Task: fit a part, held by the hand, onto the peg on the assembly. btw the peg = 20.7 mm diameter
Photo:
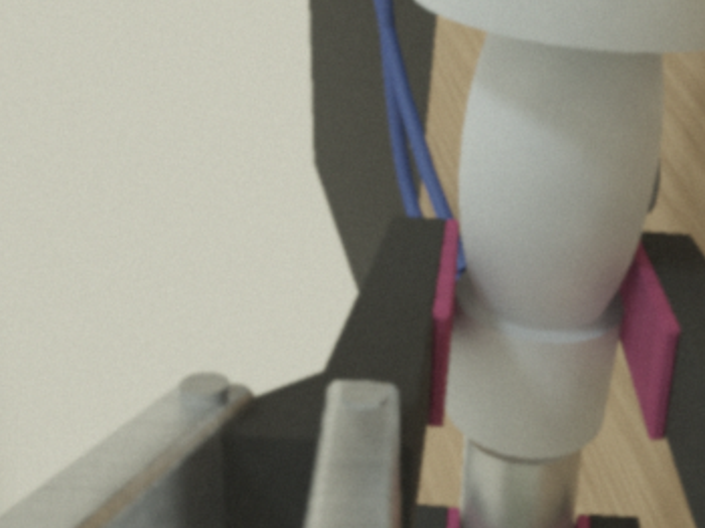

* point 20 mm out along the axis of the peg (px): (533, 326)
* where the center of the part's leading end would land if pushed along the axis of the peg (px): (521, 445)
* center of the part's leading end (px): (524, 406)
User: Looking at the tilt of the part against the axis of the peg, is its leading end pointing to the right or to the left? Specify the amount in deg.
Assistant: left, 2°
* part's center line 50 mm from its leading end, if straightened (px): (550, 110)
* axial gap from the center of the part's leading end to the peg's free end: 7.4 mm
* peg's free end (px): (524, 431)
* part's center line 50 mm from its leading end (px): (563, 124)
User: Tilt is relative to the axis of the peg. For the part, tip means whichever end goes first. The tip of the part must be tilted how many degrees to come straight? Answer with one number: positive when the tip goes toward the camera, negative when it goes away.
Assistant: +8°
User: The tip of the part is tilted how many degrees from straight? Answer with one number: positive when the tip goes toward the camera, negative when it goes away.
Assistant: -8°
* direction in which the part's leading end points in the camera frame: [-0.09, 0.89, 0.45]
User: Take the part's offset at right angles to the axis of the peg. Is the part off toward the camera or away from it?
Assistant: toward
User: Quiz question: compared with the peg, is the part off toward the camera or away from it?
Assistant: Toward it
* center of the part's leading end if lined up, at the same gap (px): (527, 393)
